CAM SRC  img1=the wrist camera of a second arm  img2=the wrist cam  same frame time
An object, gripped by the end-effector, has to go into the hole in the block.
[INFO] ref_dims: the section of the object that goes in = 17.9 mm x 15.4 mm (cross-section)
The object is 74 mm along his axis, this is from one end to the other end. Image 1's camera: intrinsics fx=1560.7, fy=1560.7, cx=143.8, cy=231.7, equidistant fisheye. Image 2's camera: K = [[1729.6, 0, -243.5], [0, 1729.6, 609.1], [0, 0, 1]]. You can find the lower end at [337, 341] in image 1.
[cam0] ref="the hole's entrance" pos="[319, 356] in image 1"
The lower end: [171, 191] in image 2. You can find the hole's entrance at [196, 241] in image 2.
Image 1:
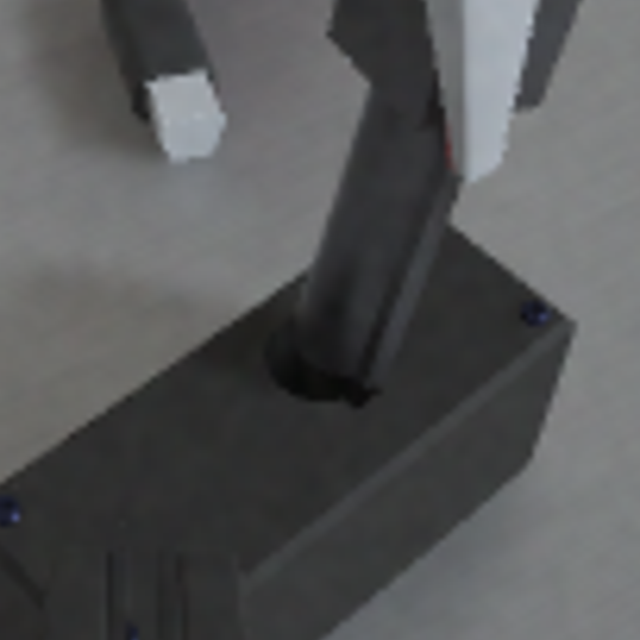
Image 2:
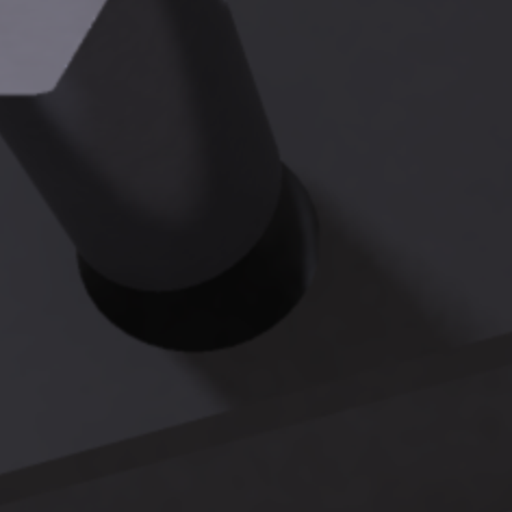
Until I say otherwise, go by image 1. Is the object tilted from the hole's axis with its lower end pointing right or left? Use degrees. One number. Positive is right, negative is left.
-8.8
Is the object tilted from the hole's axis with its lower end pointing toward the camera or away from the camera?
toward
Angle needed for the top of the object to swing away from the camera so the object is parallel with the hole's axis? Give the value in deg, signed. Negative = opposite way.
-10.1
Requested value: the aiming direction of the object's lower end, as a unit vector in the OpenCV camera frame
[-0.17, 0.74, 0.65]
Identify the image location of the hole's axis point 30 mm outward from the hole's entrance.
[335, 232]
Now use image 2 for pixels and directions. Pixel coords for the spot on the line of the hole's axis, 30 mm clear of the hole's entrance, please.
[218, 6]
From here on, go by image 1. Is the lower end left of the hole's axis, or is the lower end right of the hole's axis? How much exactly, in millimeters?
right, 3 mm
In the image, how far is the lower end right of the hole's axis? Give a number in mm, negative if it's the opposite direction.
3
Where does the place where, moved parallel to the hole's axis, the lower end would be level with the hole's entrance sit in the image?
[335, 360]
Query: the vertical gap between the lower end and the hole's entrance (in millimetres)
5 mm
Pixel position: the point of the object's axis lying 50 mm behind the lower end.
[429, 83]
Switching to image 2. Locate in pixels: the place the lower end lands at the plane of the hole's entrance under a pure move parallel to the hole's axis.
[169, 222]
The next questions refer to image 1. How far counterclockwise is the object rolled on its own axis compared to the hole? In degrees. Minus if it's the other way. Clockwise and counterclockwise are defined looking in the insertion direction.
-12.8
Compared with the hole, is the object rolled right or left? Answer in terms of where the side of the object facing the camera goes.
left
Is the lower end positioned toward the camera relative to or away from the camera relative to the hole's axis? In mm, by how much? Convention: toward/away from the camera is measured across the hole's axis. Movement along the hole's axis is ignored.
0 mm
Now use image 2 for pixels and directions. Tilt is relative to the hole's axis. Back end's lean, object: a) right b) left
b
